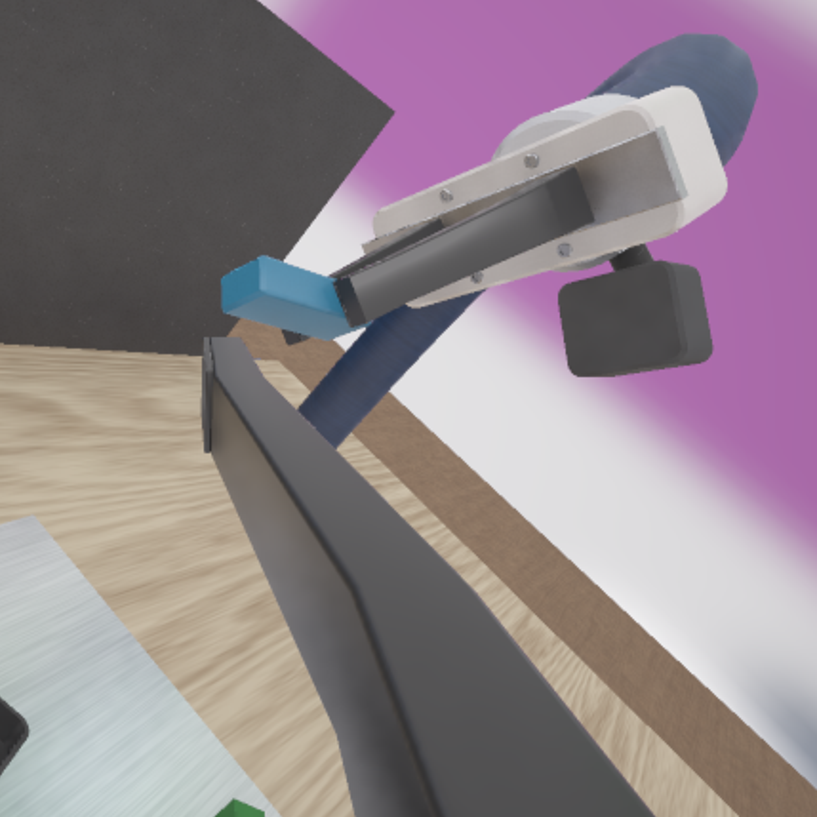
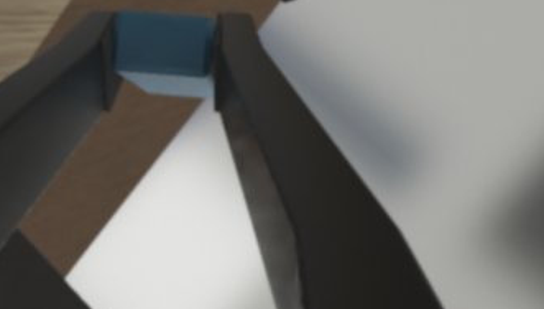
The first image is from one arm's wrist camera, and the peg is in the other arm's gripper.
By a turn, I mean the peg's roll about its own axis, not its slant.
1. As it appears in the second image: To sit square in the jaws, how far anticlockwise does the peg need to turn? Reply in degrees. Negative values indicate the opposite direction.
4
